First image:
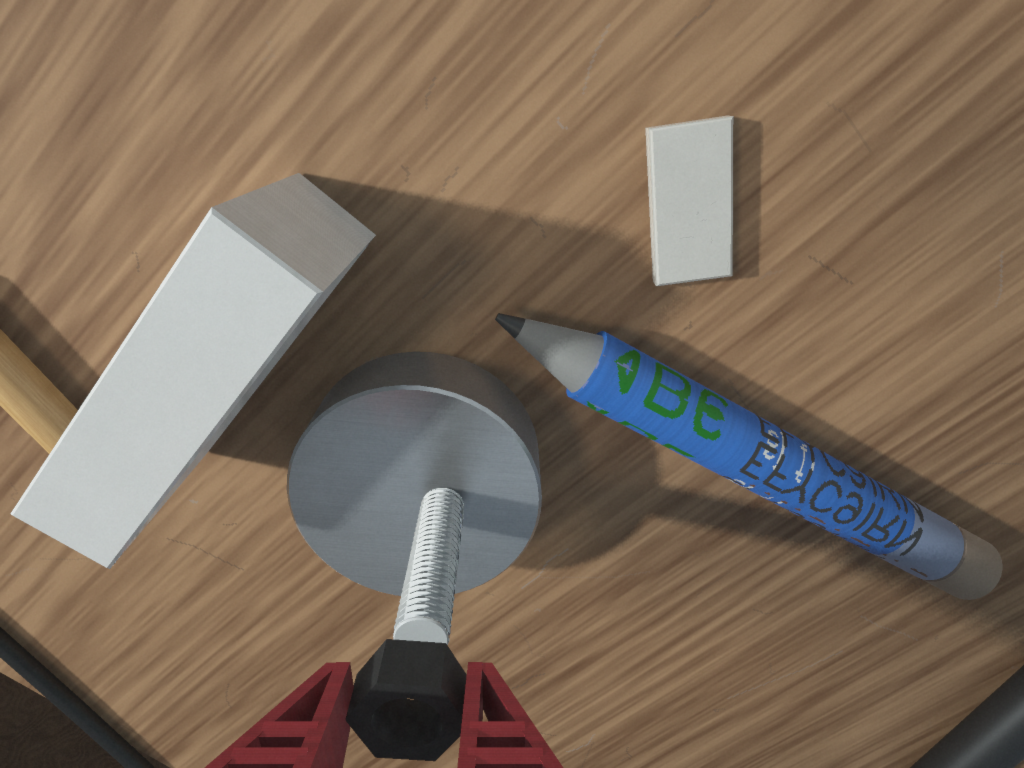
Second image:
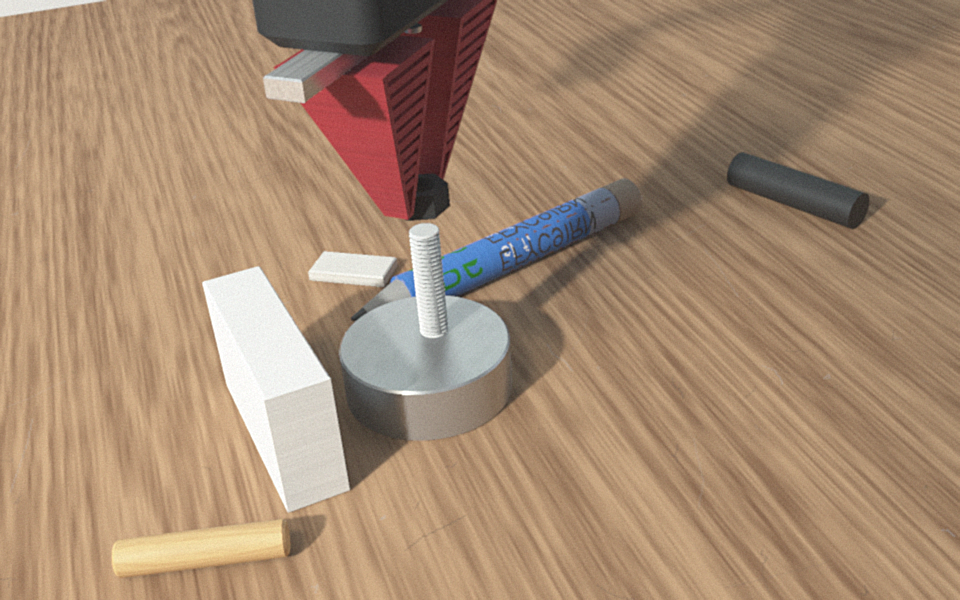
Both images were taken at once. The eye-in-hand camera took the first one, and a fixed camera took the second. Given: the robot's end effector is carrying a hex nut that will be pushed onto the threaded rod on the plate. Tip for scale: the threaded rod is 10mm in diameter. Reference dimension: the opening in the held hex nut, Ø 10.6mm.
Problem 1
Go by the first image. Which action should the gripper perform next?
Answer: It's lined up and straight, so push it straight on.
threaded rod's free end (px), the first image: (420, 639)
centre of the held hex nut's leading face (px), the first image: (414, 676)
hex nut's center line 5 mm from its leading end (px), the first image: (410, 703)
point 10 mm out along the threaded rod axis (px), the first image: (412, 689)
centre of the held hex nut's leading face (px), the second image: (421, 208)
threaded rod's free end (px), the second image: (424, 230)
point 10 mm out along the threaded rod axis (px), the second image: (421, 202)
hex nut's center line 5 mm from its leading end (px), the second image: (420, 194)
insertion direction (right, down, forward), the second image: [0.06, 0.84, 0.54]
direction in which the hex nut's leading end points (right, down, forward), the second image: [0.07, 0.84, 0.53]
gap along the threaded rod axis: 7.7 mm
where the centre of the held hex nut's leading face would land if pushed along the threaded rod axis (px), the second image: (423, 229)
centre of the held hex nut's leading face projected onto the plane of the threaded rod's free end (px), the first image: (420, 639)
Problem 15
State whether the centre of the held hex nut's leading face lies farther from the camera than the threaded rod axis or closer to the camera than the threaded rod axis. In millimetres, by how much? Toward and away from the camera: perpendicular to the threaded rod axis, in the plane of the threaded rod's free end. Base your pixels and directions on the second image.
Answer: 0.0 mm
